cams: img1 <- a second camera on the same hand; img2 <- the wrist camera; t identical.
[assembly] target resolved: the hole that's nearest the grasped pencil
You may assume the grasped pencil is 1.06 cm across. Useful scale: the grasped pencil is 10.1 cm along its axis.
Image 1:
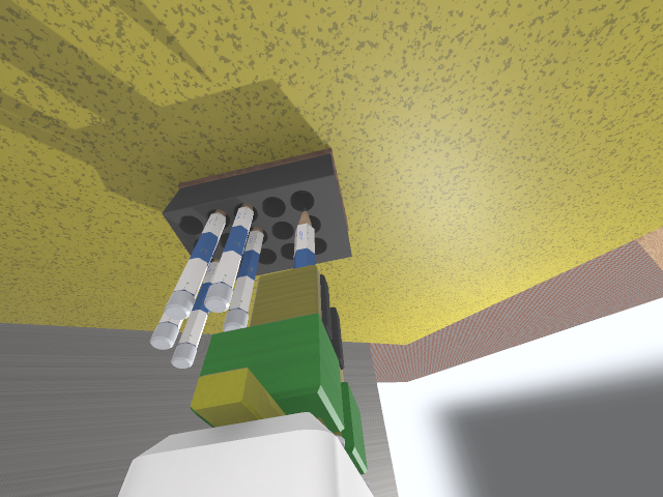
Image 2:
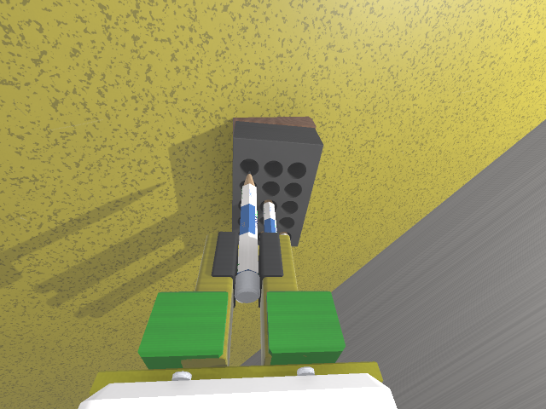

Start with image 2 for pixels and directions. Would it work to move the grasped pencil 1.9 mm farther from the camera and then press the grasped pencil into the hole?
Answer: Yes. It's already straight, so go ahead.
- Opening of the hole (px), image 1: (302, 201)
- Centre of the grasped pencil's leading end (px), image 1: (305, 208)
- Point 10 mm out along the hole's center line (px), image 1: (301, 209)
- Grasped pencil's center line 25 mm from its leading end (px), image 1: (304, 232)
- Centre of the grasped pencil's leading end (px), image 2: (249, 171)
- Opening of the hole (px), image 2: (249, 167)
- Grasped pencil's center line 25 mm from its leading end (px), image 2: (249, 191)
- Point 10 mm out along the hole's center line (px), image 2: (249, 174)
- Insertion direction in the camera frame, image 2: [-0.06, -0.62, 0.78]
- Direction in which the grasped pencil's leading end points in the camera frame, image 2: [-0.07, -0.62, 0.78]
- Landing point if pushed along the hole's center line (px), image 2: (249, 165)
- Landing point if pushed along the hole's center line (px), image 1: (305, 200)
